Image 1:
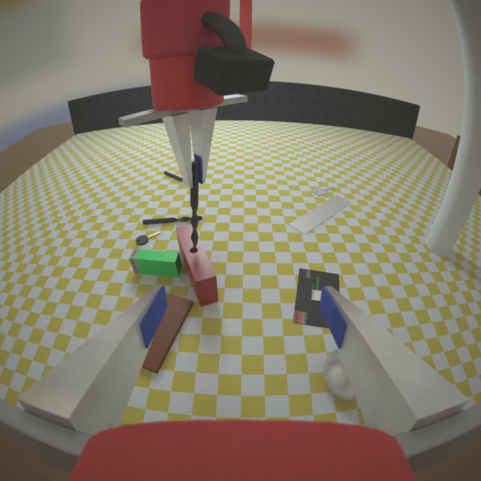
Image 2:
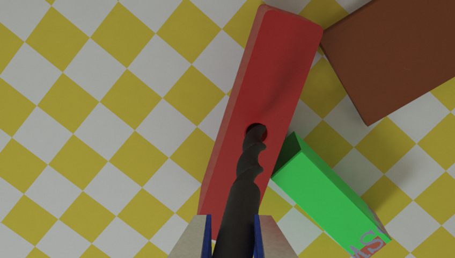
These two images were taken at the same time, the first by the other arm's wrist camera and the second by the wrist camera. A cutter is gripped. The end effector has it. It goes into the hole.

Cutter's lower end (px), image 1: (194, 246)
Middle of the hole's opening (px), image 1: (193, 250)
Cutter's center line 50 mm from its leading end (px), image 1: (194, 207)
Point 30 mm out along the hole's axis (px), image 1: (190, 229)
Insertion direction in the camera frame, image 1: [-0.01, 0.76, 0.65]
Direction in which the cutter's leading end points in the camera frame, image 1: [-0.09, 0.80, 0.59]
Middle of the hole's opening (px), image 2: (256, 133)
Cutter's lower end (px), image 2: (257, 132)
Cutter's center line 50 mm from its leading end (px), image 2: (246, 186)
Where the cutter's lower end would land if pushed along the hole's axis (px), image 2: (256, 126)
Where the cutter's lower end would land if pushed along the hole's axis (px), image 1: (195, 251)

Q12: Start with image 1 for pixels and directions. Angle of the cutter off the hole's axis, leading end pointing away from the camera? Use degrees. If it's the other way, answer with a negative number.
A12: -2.7

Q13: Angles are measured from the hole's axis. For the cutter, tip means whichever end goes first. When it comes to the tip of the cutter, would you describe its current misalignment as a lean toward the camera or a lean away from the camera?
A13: Toward

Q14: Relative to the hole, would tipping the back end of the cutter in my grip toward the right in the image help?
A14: No

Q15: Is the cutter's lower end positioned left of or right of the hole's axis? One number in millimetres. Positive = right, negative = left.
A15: 1.6

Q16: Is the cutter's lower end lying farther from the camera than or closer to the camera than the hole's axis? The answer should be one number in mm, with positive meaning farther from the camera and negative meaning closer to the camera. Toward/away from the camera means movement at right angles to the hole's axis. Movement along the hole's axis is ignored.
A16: -2.6

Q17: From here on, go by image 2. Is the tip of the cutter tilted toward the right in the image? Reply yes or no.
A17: yes

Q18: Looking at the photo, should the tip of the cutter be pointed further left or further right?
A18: It should be pointed further left.
